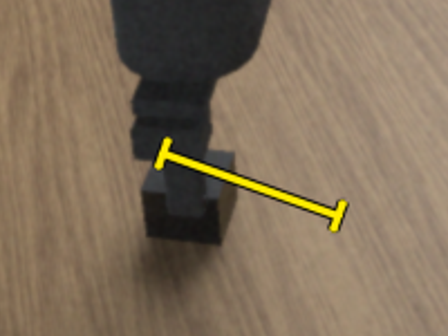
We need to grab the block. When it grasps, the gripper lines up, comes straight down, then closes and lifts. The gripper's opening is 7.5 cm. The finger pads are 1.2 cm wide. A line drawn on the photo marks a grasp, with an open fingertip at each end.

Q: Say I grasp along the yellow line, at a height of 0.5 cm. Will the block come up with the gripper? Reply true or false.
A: false
